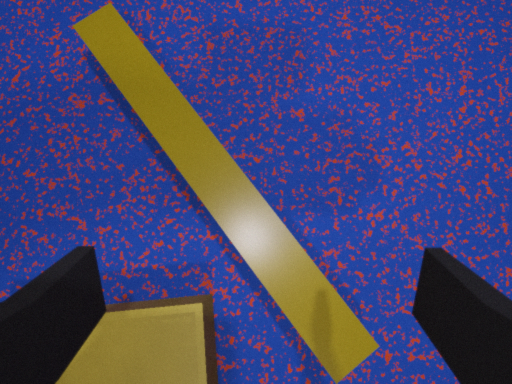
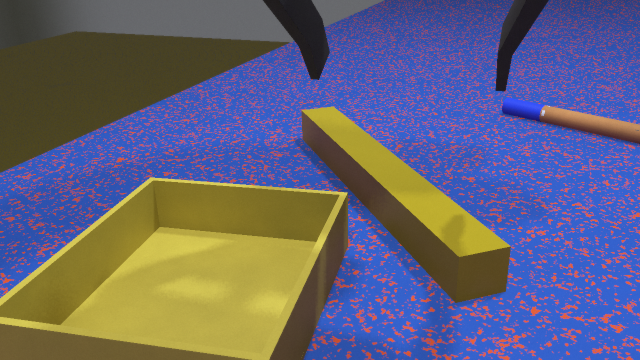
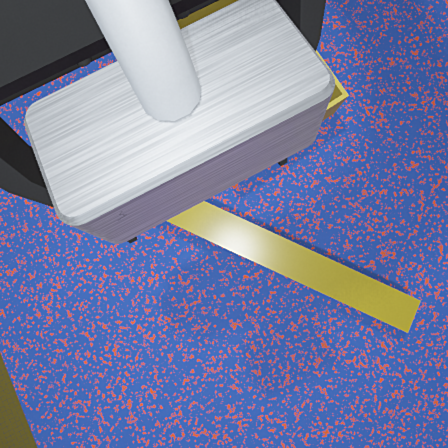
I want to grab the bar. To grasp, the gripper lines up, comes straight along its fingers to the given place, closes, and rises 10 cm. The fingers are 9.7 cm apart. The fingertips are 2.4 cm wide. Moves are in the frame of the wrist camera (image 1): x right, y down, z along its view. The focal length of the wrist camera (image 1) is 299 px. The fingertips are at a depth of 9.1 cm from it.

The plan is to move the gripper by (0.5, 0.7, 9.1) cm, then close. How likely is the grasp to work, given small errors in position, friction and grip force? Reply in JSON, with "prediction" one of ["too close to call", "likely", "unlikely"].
{"prediction": "too close to call"}

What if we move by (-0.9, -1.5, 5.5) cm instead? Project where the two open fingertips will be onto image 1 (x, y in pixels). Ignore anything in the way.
(141, 216) and (339, 217)

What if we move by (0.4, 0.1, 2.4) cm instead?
(143, 263) and (395, 264)

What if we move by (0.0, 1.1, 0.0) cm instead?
(100, 316) and (417, 319)

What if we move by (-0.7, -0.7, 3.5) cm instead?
(126, 238) and (355, 239)

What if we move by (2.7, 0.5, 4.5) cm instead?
(209, 261) and (422, 263)

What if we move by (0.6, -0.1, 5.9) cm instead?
(174, 244) and (366, 245)
